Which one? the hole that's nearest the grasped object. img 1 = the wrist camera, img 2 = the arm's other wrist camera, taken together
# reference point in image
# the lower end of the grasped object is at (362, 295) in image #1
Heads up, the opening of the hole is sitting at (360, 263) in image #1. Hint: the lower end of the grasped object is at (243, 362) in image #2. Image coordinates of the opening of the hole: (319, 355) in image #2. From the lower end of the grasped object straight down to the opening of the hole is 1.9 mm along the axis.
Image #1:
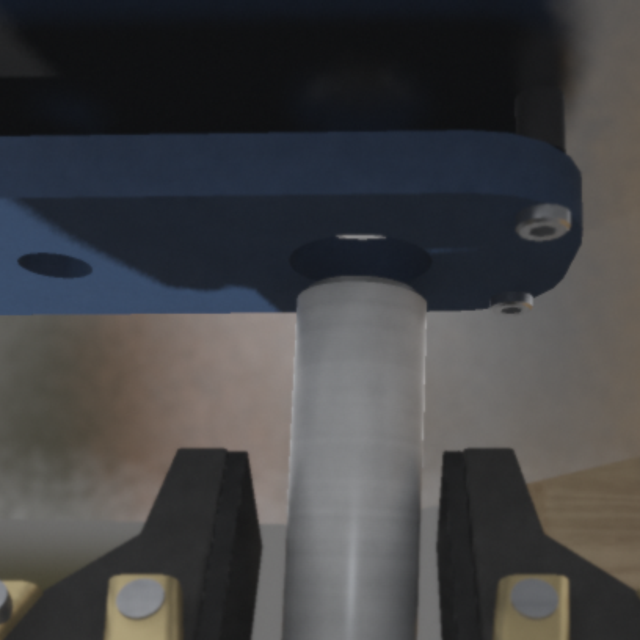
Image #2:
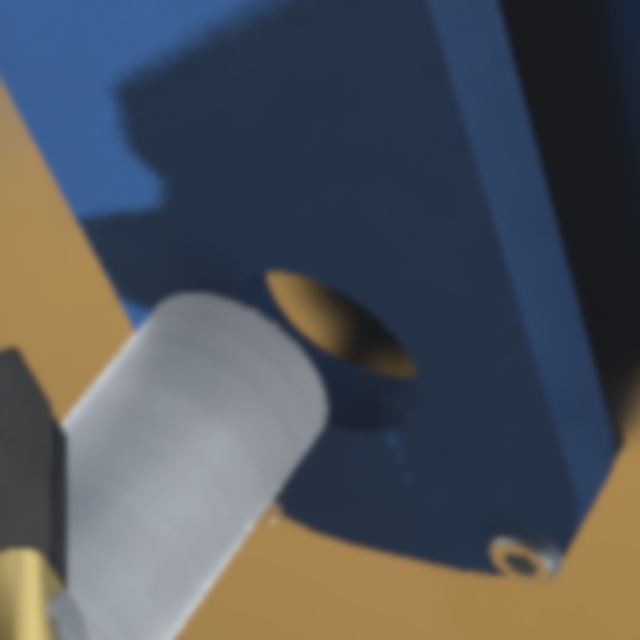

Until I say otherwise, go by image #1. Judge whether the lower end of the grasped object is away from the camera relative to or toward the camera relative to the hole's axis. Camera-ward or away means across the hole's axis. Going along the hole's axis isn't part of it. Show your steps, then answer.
Image #1: tip at (362, 295), hole at (360, 263)
Image #2: tip at (243, 362), hole at (319, 355)
Let g be the gap along the axis, d the offset away from image #1's camera, and s the offset to the right in image #1
s ≈ 0.2 mm
In image #1 it looks 3.8 mm out along the axis: 0.94 g + 0.35 d = 3.8
In image #2 it looks -4.5 mm across the axis (right is positive): -0.78 d + 0.62 s = -4.5
Solving: g = 1.8 mm, d = 5.9 mm
So: Away
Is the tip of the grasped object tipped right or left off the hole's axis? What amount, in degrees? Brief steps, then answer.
Tip at (362, 295)
30 mm back along its center line: (353, 538)
If it were straight, that would be at (361, 538)
The difference has a component of 8.5 px left
At about 8.4 px/mm, that's 8.5 / 8.4 = 1.0 mm
Its tail end leans asin(1.0 / 30) = 2° that way, so its tip points right
So: Right, 2°
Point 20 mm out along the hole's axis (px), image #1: (360, 431)
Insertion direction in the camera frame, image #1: [0.00, -0.99, 0.13]
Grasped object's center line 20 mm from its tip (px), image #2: (102, 547)
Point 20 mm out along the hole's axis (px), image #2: (183, 552)
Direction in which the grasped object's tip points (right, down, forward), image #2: [0.56, -0.72, 0.41]
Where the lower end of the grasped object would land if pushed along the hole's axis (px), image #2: (255, 346)
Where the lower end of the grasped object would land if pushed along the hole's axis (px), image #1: (362, 280)
